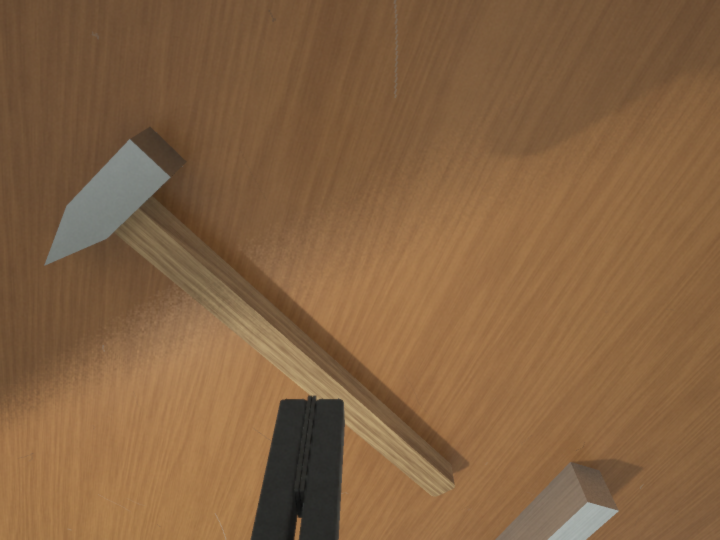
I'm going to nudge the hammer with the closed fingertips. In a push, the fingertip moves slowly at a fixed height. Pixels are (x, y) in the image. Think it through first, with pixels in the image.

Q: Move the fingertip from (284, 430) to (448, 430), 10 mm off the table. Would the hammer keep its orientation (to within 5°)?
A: Center of mass: (157, 232)
Looking along the push, its line passes 135 mm right of the center of mass.
Pushing on the right turns it counterclockwise.
Answer: No
